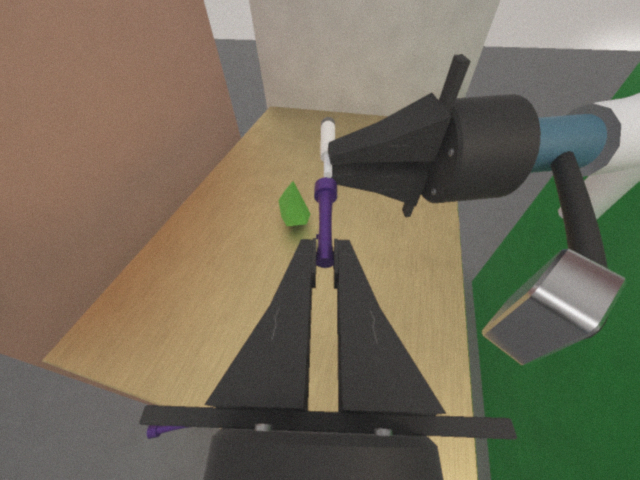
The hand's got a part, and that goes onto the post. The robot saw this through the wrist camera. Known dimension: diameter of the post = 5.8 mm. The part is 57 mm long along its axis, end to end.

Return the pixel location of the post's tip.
(327, 175)
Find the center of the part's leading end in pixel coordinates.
(325, 186)
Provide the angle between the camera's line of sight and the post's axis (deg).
39
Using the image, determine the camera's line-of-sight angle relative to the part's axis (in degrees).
41
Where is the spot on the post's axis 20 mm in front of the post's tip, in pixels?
(327, 194)
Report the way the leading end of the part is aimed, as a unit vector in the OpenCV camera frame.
[0.03, -0.80, 0.60]
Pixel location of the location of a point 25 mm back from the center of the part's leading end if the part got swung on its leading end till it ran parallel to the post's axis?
(325, 215)
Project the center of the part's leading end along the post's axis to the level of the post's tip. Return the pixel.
(326, 161)
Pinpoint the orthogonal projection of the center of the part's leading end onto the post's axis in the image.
(327, 199)
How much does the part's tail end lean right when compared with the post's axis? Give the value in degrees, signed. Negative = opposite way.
0
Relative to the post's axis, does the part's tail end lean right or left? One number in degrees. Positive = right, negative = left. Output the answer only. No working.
0
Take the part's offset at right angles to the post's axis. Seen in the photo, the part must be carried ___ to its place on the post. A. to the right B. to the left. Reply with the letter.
A
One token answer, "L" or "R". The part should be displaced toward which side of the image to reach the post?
R
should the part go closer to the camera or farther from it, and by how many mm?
farther from the camera, 11.3 mm
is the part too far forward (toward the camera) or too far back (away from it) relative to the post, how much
too far forward, 11.3 mm
